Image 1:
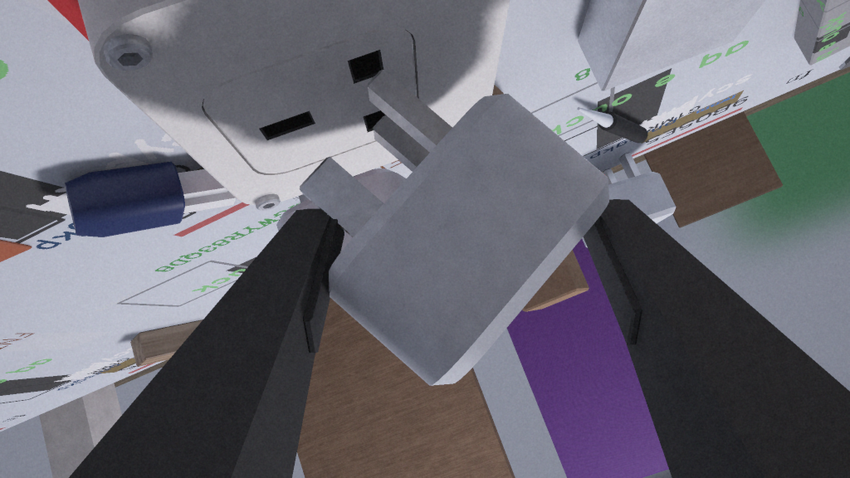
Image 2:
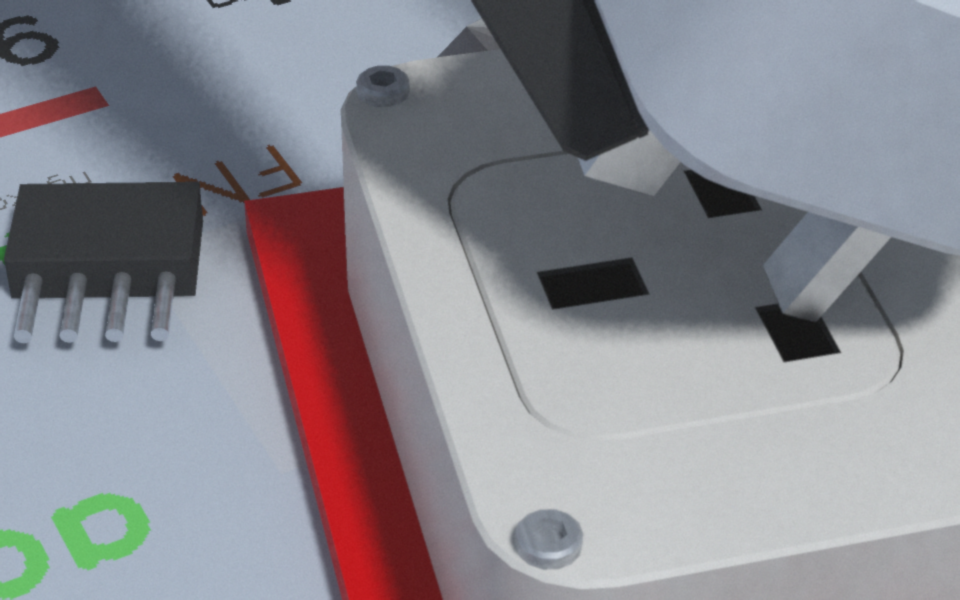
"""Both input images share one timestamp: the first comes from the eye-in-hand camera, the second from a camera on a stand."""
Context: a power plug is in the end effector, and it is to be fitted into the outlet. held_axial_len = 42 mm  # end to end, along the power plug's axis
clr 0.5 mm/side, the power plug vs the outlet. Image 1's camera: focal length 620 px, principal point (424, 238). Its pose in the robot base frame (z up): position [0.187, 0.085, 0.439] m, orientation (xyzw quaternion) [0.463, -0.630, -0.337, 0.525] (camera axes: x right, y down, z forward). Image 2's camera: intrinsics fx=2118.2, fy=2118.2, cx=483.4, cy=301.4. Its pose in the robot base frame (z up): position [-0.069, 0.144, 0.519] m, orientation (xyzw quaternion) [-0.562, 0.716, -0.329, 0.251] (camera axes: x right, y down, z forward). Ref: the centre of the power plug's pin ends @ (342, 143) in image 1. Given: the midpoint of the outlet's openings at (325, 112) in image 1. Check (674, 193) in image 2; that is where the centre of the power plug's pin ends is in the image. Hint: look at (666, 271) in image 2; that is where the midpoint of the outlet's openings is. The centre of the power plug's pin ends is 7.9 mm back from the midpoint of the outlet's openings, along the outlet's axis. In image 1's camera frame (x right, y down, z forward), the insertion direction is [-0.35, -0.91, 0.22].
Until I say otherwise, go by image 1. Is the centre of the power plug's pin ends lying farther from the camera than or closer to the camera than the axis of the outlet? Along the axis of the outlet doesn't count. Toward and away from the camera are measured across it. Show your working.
Image 1: leading end at (342, 143), outlet at (325, 112)
Image 2: leading end at (674, 193), outlet at (666, 271)
Let g be the gap along the axis, d the offset away from image 1's camera, and s the offset to the right in image 1
s ≈ 0.9 mm
In image 1 it looks 6.2 mm out along the axis: 0.89 g + 0.45 d = 6.2
In image 2 it looks 7.5 mm out along the axis: 0.77 g - 0.6 d + 0.22 s = 7.5
Solving: g = 8.0 mm, d = -2.0 mm
Answer: Closer

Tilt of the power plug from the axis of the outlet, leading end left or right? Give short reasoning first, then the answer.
Leading end at (342, 143)
30 mm back along its center line: (466, 251)
If it were straight, that would be at (397, 296)
The difference has a component of 81.3 px right
At about 5.67 px/mm, that's 81.3 / 5.67 = 14.3 mm
Its rear end leans asin(14.3 / 30) = 28° that way, so its leading end points left
Answer: Left

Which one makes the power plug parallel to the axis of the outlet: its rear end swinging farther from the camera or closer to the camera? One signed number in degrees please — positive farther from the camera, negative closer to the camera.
-6

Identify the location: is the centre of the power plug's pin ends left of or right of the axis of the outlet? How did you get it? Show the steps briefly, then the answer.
Leading end at (342, 143), outlet at (325, 112)
Gap along the axis ≈ 7.9 mm
Pushed straight in, it lands at (328, 106)
Its miss has a component of 4.7 px right
Scale that way ≈ 5.36 px/mm
Offset = 4.7 / 5.36 = 0.9 mm
Answer: Right
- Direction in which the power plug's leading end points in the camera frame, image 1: [-0.75, -0.65, 0.06]
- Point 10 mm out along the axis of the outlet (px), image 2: (673, 190)
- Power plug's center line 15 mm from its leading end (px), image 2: (763, 80)
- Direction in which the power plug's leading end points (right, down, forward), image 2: [-0.50, 0.66, 0.56]
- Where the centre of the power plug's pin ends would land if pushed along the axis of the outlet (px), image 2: (669, 257)
